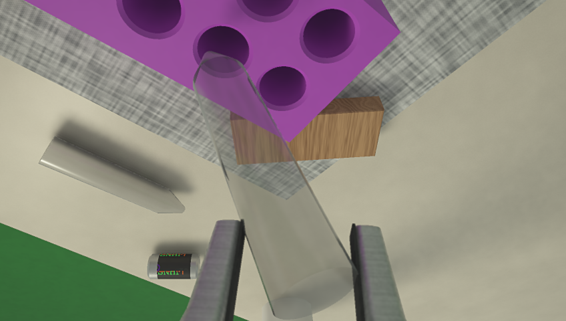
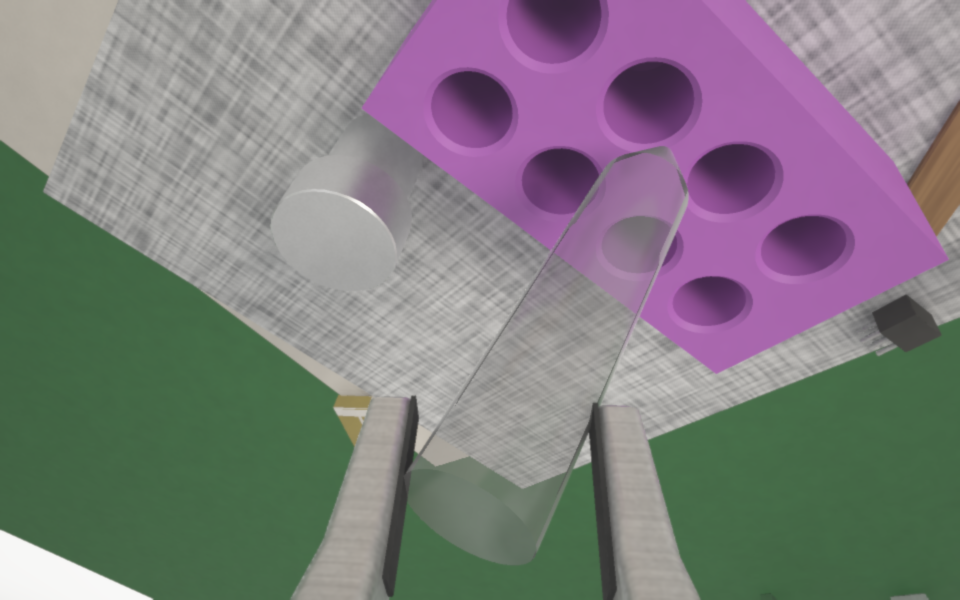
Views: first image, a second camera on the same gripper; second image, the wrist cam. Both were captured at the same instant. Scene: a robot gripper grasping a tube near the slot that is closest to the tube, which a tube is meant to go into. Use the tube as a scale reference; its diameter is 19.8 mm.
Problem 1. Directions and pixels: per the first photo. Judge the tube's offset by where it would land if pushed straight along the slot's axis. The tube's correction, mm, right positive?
5.1 mm
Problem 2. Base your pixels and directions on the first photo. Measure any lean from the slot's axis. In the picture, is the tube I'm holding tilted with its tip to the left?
Yes
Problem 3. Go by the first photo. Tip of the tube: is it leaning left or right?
Left.
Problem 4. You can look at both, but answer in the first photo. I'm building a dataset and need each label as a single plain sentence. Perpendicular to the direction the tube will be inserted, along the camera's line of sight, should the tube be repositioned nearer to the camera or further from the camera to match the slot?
It should be repositioned further from the camera.
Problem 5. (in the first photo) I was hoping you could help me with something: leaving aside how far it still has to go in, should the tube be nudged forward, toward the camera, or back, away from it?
back
